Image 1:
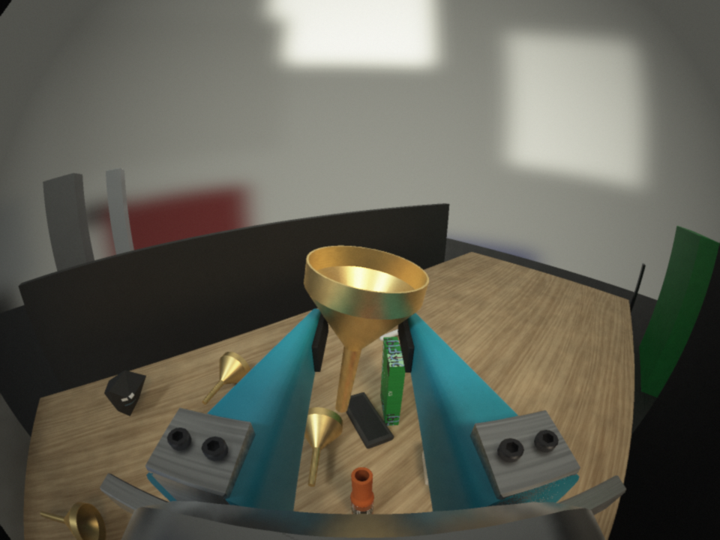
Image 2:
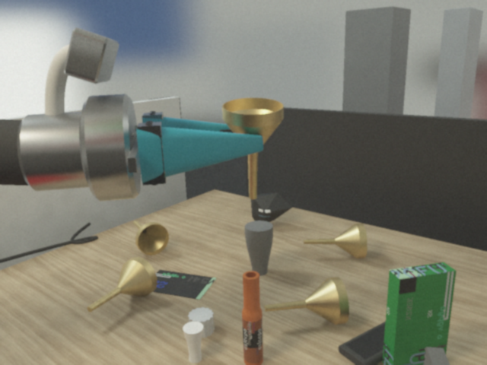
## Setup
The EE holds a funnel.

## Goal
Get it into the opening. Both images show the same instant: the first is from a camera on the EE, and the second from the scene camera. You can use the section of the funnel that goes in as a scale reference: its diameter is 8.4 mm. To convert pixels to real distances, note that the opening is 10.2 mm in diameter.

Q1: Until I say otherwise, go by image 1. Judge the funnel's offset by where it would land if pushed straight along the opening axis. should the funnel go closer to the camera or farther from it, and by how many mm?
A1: closer to the camera, 6.3 mm

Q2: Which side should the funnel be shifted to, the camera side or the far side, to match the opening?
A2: The camera side, 6.3 mm.
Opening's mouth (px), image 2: (250, 274)
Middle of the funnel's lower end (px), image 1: (341, 408)

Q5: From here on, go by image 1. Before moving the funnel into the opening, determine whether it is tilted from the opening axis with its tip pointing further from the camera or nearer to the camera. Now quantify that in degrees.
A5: Further, 1°
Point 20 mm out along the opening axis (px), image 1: (361, 462)
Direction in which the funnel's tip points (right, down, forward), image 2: [0.01, 0.90, 0.44]
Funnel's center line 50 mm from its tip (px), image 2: (252, 144)
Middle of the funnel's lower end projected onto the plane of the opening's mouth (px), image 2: (254, 268)
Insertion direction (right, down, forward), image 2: [0.03, 0.96, 0.29]
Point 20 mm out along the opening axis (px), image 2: (250, 254)
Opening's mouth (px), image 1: (362, 475)

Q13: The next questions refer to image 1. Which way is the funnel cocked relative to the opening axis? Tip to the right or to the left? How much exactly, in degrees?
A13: Left, 9°

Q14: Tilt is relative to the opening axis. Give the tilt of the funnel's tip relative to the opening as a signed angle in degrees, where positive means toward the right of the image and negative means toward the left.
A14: -9°
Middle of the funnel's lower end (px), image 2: (252, 197)
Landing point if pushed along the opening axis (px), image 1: (346, 468)
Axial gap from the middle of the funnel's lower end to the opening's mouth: 70.0 mm

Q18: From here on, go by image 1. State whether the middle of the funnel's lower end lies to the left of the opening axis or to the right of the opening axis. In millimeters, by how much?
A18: Left, 10.7 mm

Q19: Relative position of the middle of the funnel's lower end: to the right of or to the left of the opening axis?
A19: Left

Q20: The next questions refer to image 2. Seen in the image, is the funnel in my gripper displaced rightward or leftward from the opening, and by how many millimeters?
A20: Rightward, 3.7 mm
